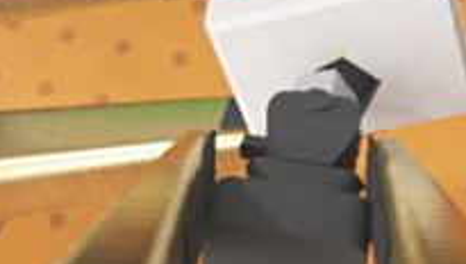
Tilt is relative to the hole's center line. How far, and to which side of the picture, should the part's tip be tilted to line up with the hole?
9° to the left
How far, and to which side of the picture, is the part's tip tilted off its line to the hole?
9° to the right
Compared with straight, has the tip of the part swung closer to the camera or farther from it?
closer
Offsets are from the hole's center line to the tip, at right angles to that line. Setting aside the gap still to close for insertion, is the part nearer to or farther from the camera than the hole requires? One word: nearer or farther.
nearer
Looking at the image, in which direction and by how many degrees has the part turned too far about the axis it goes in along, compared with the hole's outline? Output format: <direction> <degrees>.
clockwise 18
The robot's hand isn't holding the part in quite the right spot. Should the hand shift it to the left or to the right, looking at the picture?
It should shift it to the right.
